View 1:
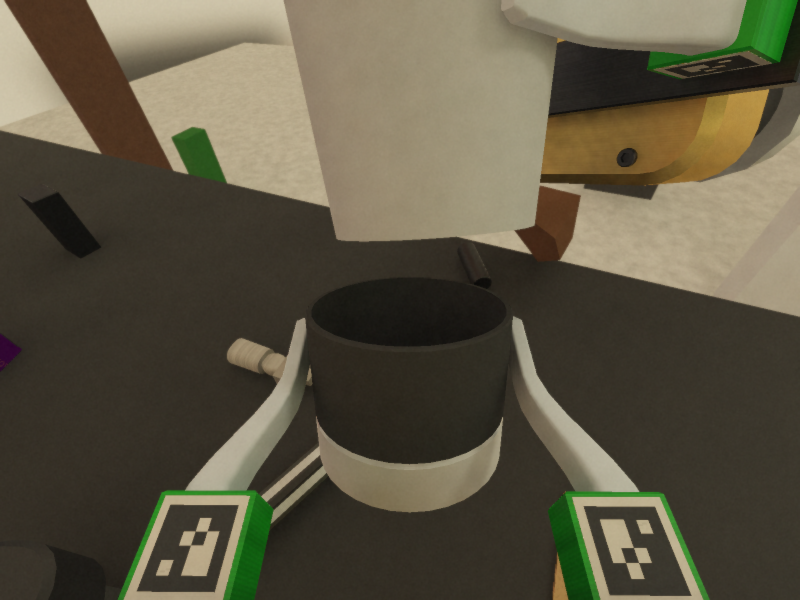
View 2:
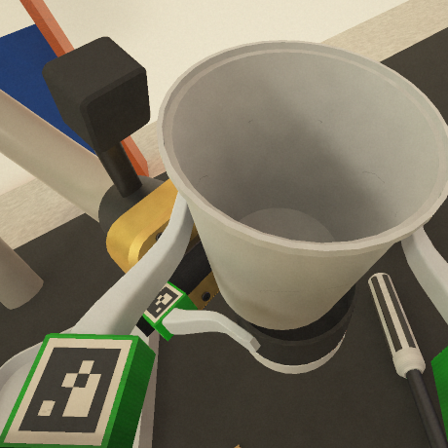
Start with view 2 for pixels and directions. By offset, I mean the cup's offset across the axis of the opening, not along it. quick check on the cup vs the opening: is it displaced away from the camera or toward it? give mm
toward the camera, 4 mm

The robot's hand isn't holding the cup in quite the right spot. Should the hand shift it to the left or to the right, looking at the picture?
It should shift it to the right.

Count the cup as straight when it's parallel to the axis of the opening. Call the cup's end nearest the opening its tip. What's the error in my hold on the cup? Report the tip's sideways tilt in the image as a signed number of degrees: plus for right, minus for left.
-6°

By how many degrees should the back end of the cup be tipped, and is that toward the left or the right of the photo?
6°, toward the left.

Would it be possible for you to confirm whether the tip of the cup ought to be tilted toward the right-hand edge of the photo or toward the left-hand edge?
It ought to be tilted toward the right-hand edge.
